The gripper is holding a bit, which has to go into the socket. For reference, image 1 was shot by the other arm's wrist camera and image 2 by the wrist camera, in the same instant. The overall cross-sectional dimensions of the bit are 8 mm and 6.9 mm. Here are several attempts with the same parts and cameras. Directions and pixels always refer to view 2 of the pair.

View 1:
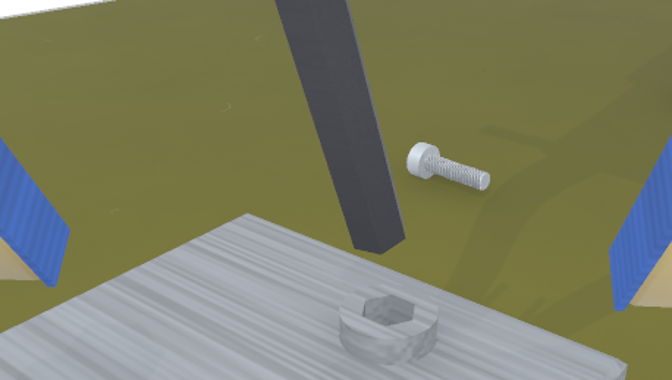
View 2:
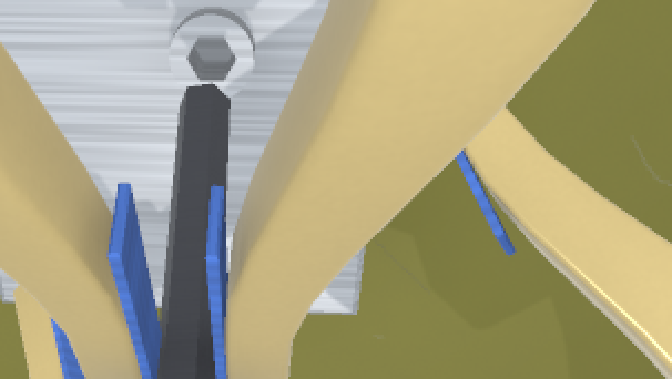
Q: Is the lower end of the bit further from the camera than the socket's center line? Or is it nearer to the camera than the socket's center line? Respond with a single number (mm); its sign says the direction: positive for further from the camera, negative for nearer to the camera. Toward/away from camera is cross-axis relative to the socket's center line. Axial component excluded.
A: 2
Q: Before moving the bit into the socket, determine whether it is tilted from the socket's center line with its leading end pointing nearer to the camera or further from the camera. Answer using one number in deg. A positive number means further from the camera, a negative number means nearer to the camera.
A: -21
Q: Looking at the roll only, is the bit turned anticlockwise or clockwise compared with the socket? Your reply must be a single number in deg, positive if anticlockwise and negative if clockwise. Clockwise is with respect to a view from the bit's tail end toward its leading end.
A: 10
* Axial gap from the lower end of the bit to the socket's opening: 13 mm

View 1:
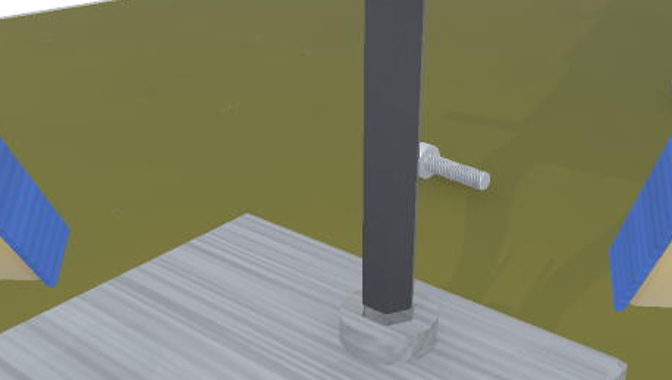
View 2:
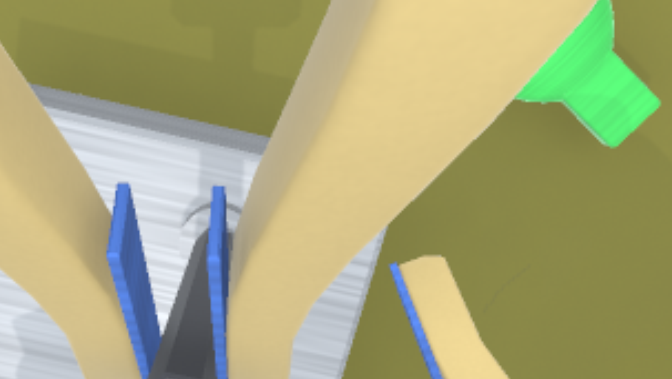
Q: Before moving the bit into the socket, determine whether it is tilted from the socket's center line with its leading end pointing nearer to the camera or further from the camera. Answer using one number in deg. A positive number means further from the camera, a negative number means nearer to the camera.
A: 0
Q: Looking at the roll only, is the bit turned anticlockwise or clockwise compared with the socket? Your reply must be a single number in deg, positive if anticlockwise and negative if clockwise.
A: 0
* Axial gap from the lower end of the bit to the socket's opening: 1 mm

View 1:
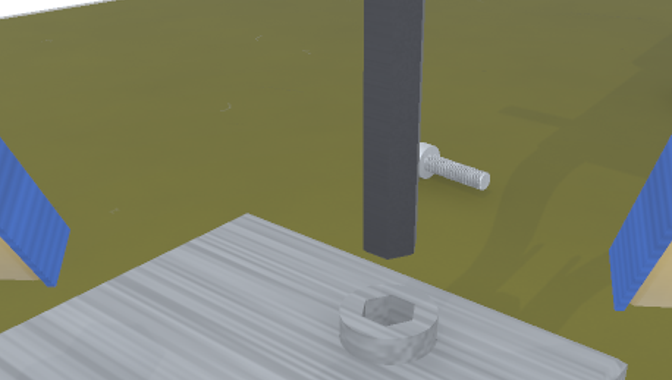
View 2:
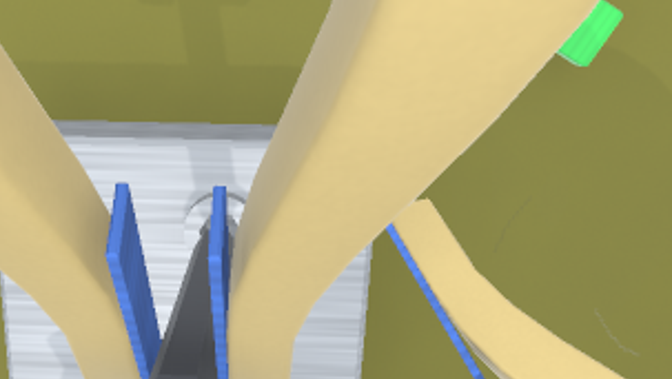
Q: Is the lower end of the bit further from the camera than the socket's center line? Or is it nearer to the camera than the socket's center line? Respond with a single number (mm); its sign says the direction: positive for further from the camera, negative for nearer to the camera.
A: 0
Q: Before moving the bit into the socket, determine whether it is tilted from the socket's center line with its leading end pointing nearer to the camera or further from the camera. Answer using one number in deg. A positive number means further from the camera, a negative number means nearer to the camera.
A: 0
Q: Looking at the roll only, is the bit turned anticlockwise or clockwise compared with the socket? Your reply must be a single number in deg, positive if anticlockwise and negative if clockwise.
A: 0
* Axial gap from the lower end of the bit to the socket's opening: 10 mm

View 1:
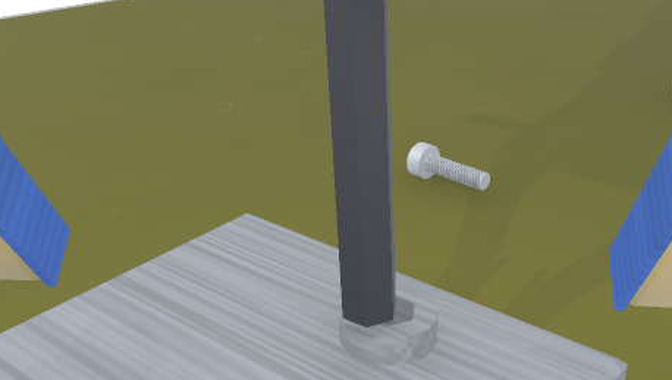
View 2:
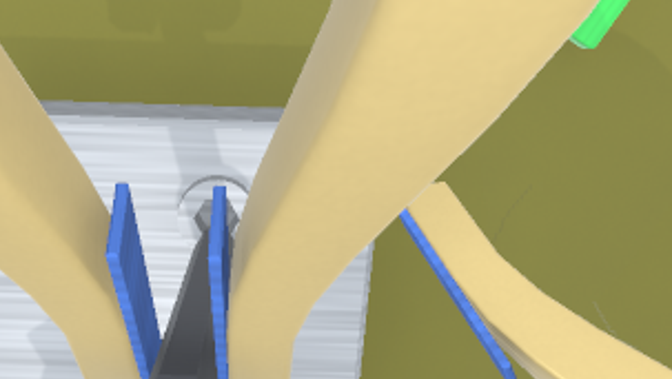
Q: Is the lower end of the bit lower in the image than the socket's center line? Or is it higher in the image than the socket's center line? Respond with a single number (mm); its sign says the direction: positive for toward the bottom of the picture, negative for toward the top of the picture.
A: 5
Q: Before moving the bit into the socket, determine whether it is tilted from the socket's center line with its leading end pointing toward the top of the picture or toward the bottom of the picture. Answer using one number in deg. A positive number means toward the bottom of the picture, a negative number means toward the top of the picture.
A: 0
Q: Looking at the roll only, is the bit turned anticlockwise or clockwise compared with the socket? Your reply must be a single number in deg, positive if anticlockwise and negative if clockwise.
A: 1
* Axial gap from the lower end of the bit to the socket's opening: 2 mm

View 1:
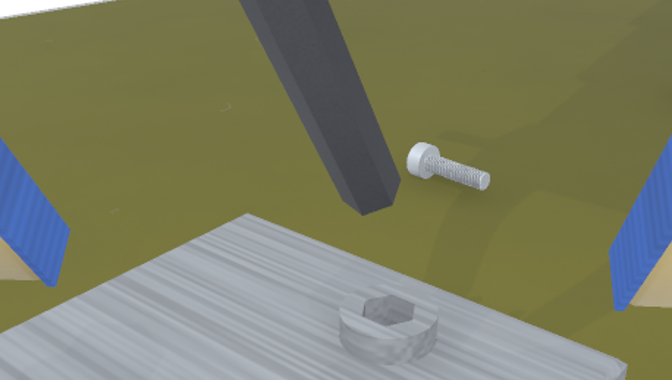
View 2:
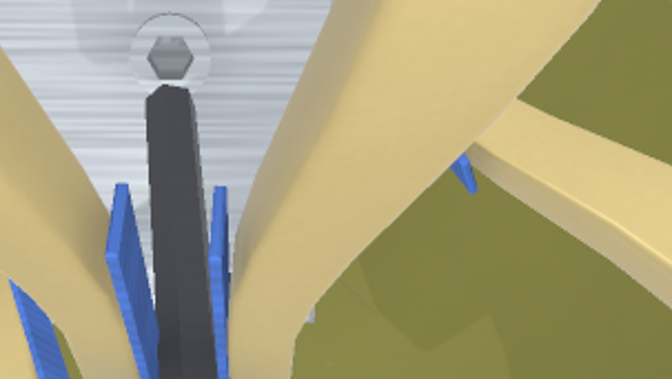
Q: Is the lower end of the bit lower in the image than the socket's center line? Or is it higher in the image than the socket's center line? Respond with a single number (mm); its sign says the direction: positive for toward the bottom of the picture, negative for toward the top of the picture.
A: 4
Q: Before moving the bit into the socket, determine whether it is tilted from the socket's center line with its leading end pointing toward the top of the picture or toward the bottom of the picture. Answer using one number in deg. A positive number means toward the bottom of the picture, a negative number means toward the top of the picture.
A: -31
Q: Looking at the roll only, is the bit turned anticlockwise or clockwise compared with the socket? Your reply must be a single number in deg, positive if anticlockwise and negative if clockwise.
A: -14
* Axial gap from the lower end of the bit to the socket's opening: 20 mm

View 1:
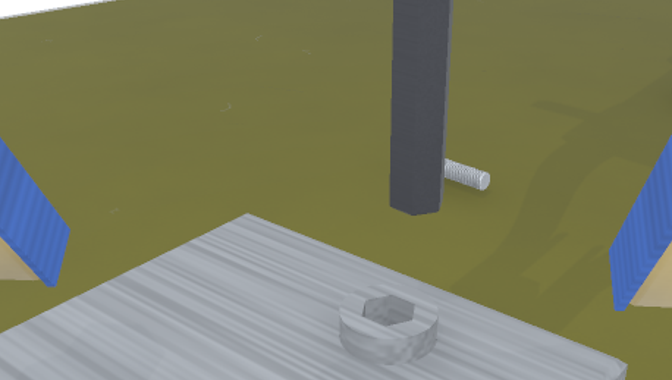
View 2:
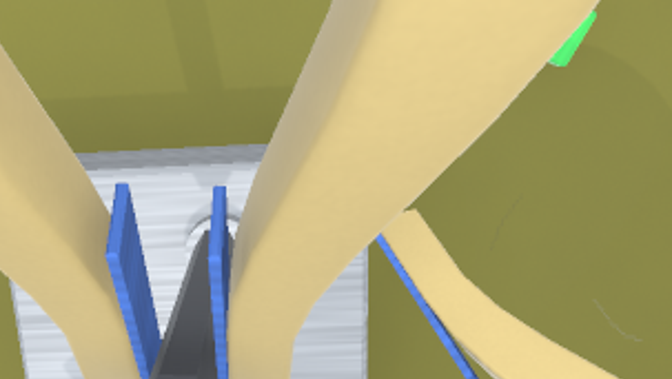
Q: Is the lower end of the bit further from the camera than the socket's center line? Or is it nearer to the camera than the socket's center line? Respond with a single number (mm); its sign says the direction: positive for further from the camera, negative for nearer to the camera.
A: -5
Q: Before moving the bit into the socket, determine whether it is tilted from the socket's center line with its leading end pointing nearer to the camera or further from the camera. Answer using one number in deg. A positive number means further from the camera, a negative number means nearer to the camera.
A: 0
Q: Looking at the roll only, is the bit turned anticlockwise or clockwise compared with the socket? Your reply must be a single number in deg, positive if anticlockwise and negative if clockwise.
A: -4
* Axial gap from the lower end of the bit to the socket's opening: 15 mm
